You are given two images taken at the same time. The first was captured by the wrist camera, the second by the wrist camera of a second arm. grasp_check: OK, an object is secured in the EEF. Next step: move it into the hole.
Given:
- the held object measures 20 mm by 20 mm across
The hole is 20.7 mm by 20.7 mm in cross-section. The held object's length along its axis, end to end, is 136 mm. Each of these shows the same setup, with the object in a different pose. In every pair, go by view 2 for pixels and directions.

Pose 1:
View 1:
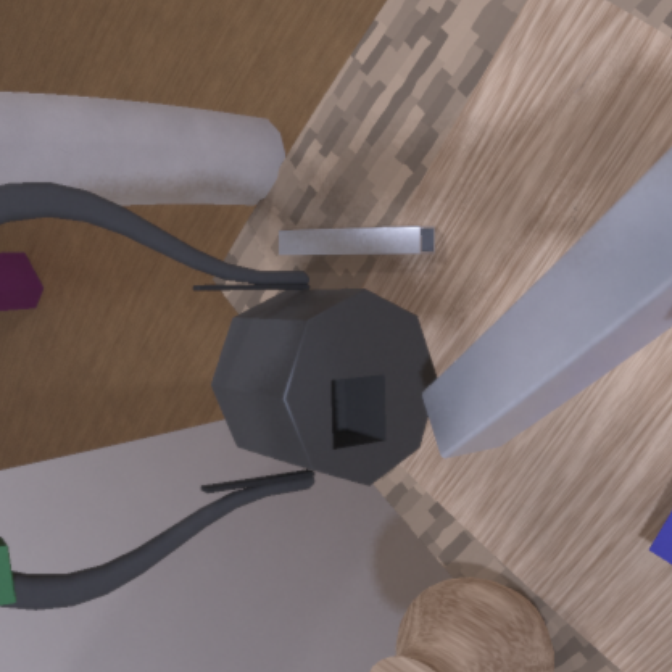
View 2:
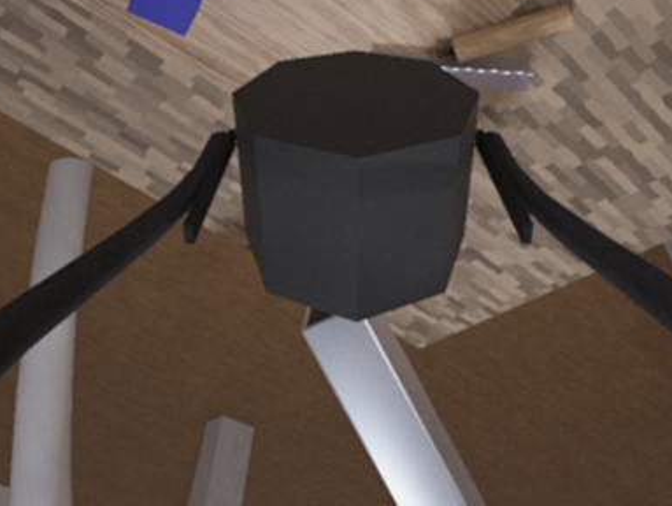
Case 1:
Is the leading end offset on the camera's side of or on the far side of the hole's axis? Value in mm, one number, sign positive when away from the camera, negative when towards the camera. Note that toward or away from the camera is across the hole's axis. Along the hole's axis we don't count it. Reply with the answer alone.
11
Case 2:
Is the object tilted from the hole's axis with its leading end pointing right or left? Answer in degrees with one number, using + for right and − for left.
-27
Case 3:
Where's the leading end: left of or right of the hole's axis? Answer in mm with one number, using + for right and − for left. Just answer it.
0
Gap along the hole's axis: 32 mm

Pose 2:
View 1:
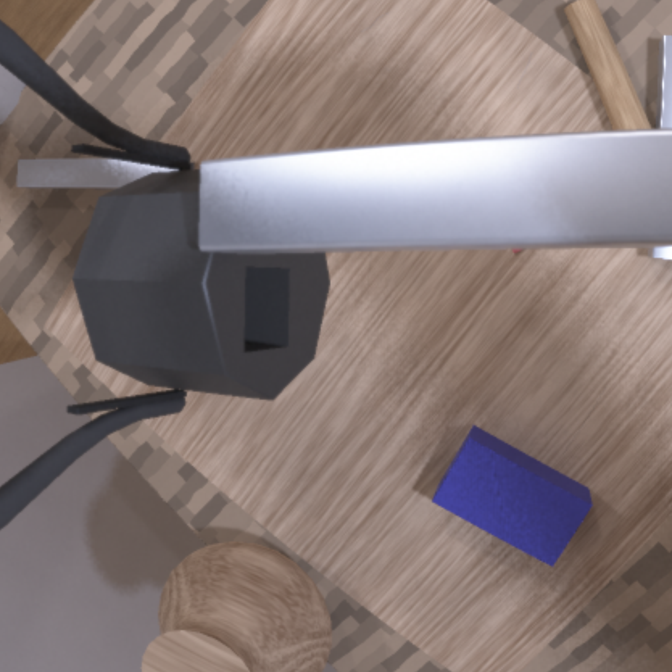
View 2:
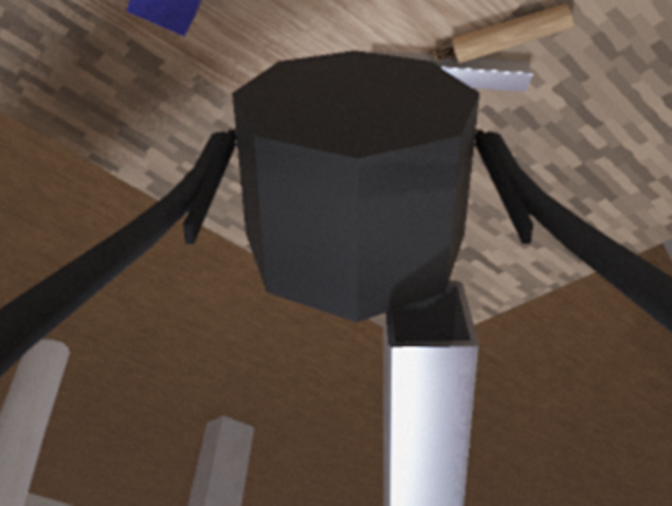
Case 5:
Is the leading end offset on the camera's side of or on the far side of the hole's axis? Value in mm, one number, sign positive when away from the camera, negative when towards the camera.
-20
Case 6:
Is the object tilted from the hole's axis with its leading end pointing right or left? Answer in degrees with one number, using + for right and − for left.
-2
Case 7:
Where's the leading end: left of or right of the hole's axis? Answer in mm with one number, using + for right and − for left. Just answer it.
25
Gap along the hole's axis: 2 mm

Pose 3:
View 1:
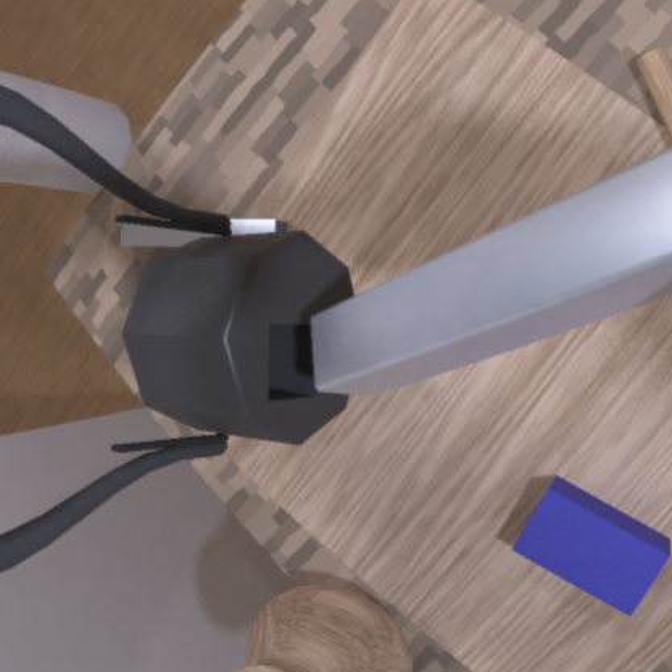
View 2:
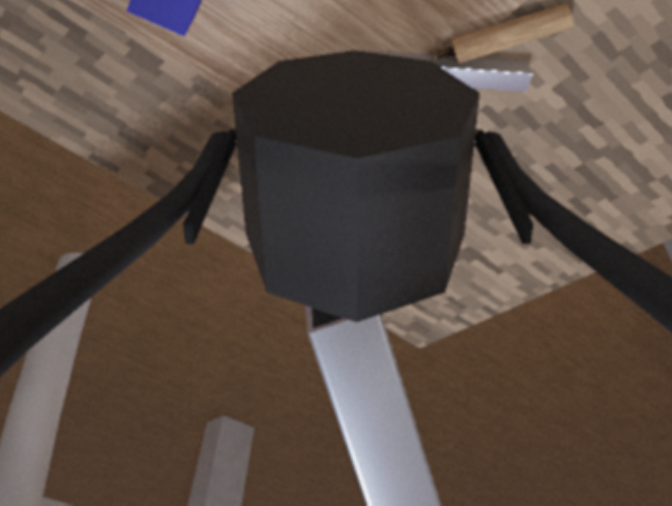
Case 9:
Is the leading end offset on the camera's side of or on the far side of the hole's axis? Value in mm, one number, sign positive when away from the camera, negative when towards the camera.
-2
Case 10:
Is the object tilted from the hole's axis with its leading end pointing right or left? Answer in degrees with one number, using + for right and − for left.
-16
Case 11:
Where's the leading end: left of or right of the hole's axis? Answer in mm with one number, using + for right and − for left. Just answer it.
2
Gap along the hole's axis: 19 mm

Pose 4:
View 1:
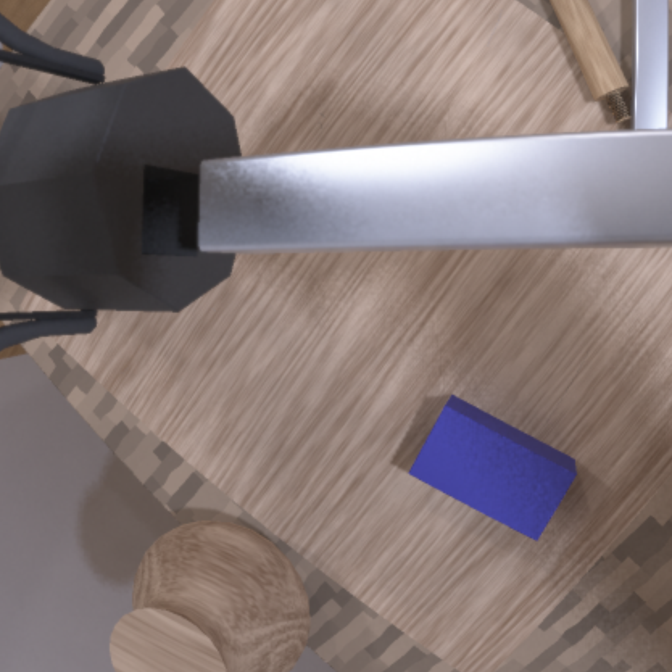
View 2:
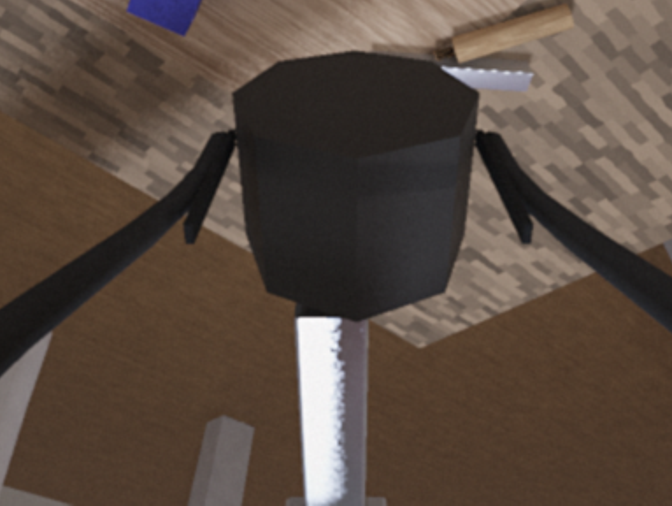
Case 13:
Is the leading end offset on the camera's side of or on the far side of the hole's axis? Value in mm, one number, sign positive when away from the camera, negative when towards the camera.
0
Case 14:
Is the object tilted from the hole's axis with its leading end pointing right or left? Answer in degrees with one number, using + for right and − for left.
0
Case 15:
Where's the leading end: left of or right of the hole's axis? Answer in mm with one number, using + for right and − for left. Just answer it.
0
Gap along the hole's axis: 17 mm
